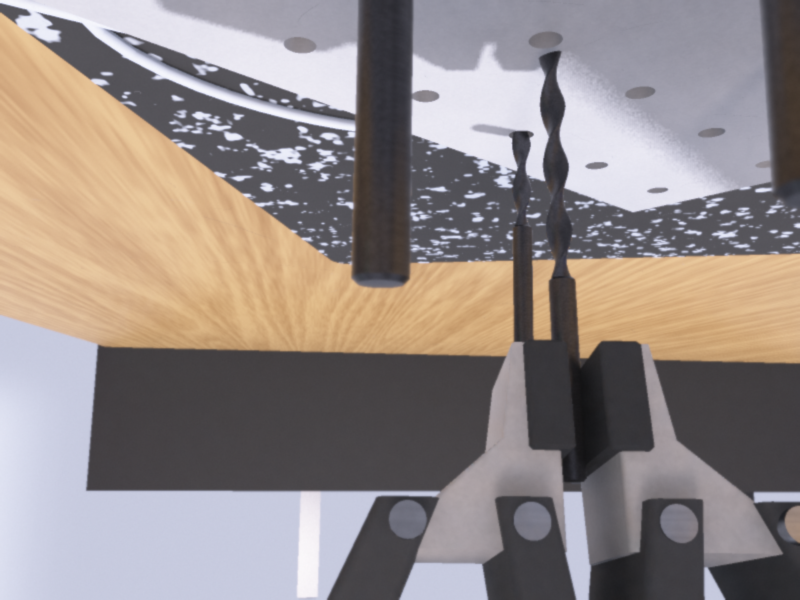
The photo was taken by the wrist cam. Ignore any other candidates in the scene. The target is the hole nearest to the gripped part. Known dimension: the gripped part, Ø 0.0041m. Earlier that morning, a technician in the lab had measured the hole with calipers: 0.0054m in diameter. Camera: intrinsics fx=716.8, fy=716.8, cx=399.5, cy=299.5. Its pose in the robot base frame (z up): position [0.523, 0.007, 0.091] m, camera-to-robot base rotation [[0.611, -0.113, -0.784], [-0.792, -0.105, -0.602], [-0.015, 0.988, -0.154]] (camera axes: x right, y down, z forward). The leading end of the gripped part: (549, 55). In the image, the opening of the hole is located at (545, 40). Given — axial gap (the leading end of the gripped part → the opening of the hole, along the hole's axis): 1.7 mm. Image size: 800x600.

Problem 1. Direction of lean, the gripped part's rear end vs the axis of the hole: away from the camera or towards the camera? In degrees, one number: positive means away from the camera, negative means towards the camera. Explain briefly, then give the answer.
If it were straight, the gripped part would be seen about 63° from end-on
It's seen about 61° from end-on
Its rear end leans 63 - 61 = 2° towards the camera, so its leading end points away from the camera
Answer: -2
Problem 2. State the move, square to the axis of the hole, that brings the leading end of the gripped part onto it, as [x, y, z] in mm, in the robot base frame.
[0.7, 1.8, 0.0]
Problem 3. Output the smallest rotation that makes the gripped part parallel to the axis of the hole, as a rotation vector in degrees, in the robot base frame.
[0, -2, 0]
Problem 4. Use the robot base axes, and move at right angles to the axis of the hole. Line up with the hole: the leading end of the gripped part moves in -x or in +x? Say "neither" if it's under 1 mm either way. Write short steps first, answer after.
Move right ≈ -0.6 mm, along [0.76, -0.65, 0.00]
Move away from the camera ≈ -1.8 mm, along [-0.65, -0.76, 0.00]
x: -0.6 × 0.76 + -1.8 × -0.65 = 0.7 mm
Answer: neither
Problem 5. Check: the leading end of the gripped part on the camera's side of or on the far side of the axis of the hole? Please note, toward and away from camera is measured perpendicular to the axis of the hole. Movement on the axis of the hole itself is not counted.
far side
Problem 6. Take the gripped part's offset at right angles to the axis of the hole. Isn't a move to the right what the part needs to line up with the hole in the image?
No
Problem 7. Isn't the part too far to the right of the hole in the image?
Yes
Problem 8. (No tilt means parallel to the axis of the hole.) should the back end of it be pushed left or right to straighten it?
left
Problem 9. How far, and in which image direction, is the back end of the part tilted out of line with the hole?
2° to the right
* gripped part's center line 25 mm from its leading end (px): (557, 203)
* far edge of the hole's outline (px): (545, 48)
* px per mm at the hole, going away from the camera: 3.1
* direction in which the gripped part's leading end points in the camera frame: [-0.01, -0.98, 0.18]
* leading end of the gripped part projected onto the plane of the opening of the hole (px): (549, 45)
